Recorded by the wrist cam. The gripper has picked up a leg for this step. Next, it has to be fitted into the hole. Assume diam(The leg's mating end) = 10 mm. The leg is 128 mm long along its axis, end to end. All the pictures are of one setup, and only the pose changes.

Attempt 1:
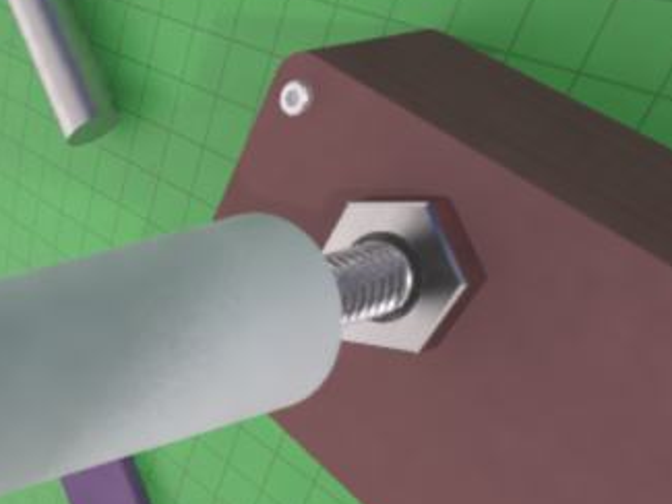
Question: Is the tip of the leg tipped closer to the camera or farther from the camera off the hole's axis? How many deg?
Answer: 0 deg

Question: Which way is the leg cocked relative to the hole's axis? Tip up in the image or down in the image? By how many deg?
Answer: 0 deg

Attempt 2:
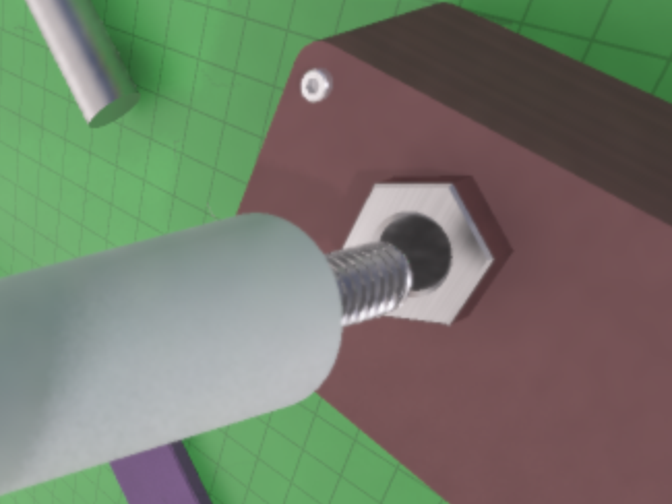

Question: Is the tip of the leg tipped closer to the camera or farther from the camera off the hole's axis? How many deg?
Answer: 3 deg farther

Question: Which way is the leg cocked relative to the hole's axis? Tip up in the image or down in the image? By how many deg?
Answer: 5 deg down

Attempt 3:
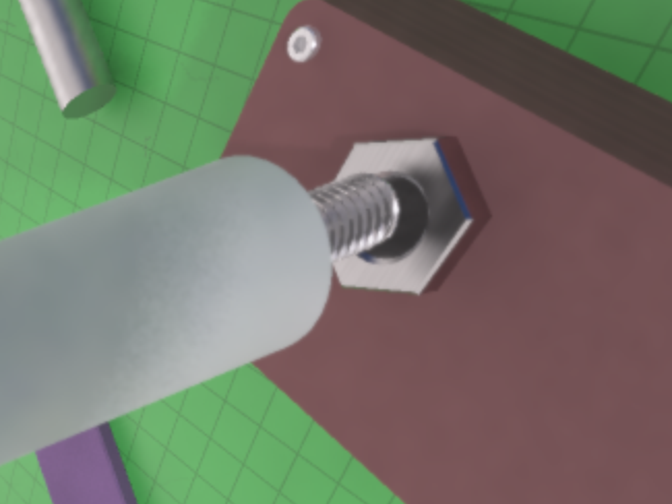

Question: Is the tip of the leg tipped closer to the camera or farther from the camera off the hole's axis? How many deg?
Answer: 2 deg closer

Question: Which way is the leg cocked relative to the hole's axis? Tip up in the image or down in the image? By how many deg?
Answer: 8 deg up

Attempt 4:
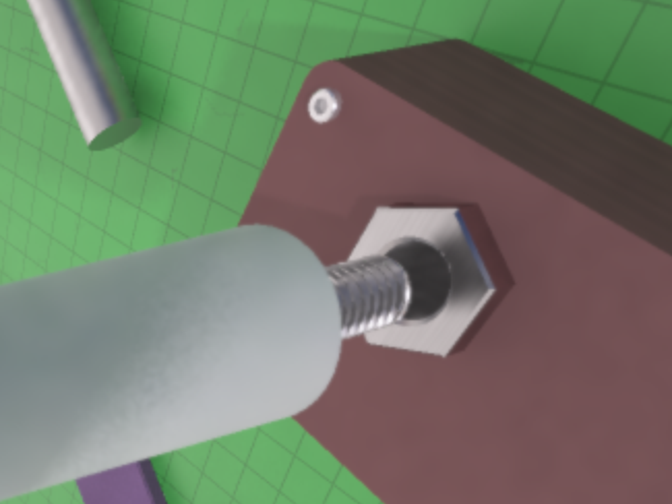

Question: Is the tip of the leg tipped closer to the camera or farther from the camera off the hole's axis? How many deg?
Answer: 0 deg

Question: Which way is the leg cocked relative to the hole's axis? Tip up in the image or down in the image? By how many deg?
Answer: 1 deg down

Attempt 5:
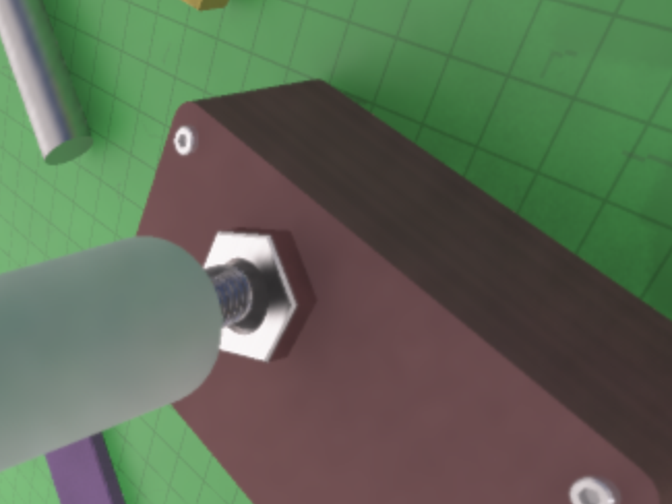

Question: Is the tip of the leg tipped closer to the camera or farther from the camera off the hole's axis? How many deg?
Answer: 20 deg farther

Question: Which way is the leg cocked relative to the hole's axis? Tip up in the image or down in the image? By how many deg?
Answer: 3 deg up

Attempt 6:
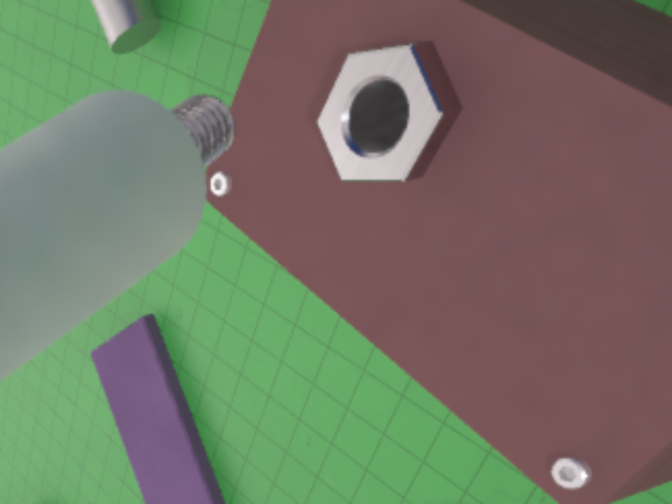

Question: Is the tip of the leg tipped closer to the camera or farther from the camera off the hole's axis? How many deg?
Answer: 18 deg farther

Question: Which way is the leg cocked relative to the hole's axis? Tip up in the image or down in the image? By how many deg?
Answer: 14 deg up

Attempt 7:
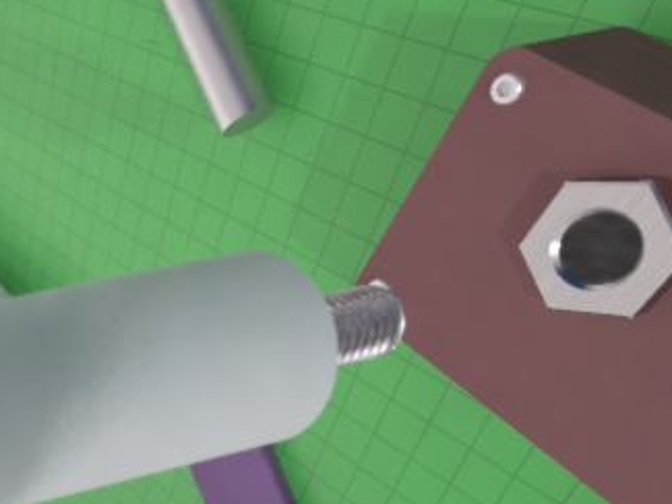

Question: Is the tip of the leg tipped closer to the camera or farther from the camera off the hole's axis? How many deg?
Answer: 2 deg farther

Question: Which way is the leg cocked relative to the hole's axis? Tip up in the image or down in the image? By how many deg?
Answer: 3 deg down

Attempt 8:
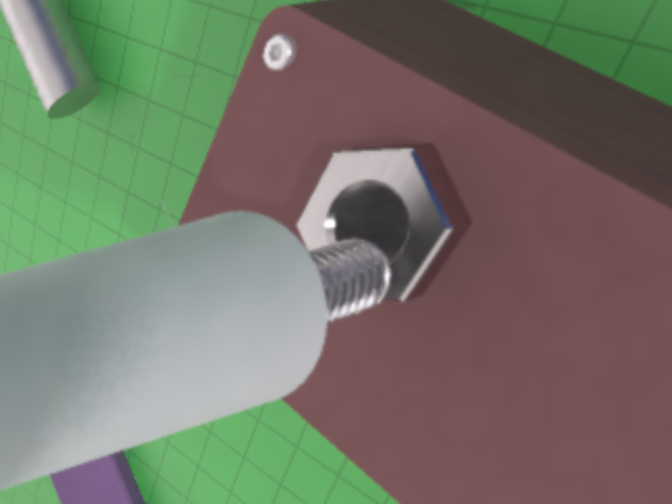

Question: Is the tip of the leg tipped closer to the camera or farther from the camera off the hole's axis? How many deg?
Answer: 0 deg

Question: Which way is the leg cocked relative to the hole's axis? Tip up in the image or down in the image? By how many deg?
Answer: 0 deg
